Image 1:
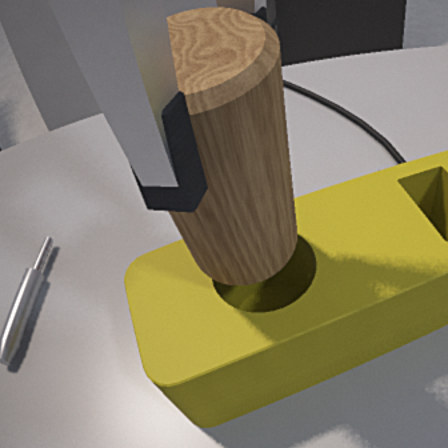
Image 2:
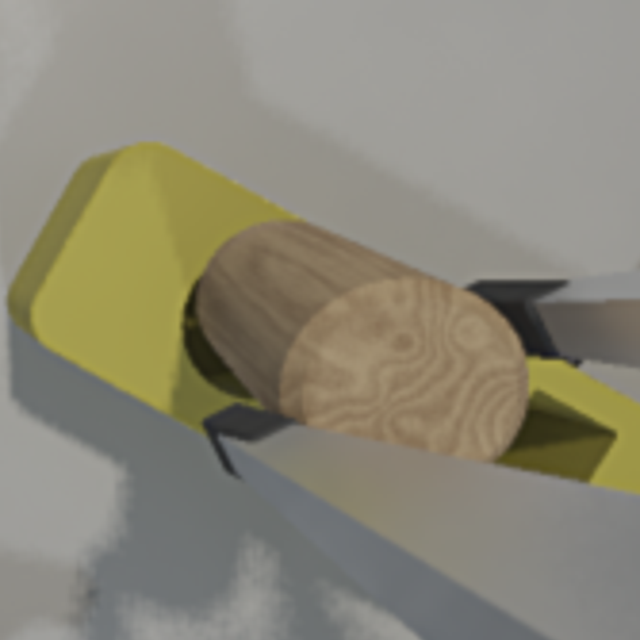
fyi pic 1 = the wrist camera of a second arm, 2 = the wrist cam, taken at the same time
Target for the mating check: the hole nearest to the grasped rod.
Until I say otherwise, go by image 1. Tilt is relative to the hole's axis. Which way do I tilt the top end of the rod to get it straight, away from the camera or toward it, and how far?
Away from the camera, 10.0 degrees

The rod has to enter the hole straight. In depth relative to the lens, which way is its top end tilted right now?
Toward the lens

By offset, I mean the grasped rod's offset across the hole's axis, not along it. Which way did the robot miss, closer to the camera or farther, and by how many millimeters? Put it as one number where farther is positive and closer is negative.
+4.6 mm

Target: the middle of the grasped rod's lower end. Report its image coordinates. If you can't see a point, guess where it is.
[244, 239]

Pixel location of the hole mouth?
[263, 266]

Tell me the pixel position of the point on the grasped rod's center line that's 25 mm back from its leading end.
[226, 179]

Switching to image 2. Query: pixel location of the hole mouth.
[259, 324]

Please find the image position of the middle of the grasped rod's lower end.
[277, 296]

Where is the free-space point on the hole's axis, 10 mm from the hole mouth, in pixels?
[282, 330]

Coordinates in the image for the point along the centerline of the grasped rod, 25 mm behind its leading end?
[321, 329]

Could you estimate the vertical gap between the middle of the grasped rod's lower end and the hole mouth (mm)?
6.6

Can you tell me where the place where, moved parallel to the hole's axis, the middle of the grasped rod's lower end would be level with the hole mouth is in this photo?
[262, 293]

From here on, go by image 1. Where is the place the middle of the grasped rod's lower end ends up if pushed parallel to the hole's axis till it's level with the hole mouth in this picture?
[249, 256]

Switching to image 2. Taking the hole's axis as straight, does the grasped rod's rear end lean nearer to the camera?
Yes

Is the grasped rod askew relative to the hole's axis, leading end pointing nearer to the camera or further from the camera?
Further
